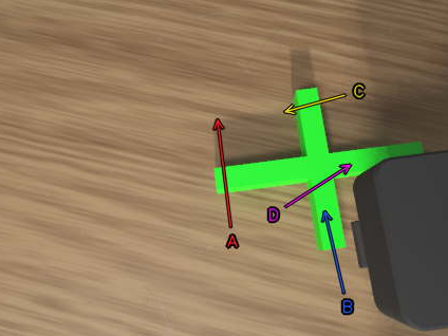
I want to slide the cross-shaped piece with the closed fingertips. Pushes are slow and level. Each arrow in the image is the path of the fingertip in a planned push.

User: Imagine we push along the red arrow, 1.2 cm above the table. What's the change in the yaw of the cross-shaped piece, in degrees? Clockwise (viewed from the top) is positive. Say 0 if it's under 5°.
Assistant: 37
